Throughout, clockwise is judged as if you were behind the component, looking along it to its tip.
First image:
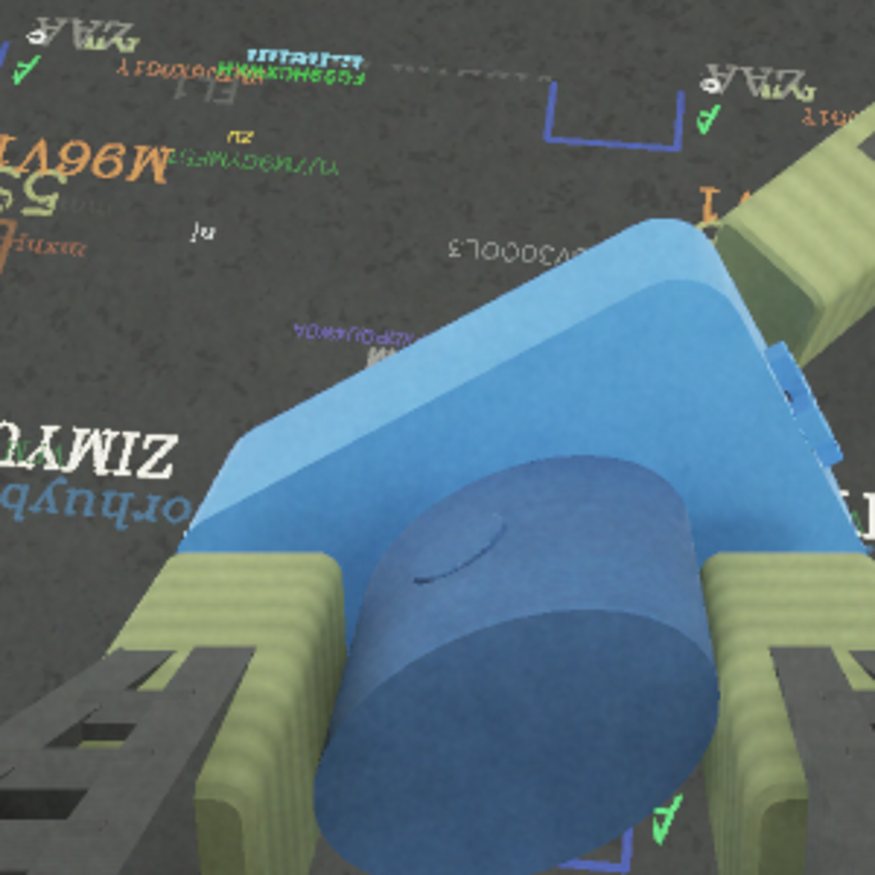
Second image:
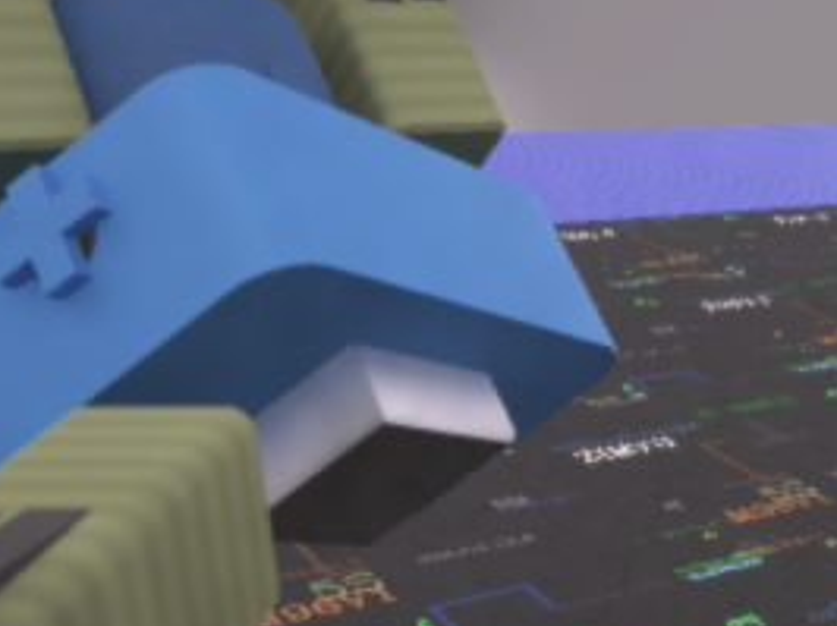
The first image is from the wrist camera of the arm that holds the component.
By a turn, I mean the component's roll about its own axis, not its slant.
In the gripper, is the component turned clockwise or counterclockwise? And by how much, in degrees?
29 deg counterclockwise
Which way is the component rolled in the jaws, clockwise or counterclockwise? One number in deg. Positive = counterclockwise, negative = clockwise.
29
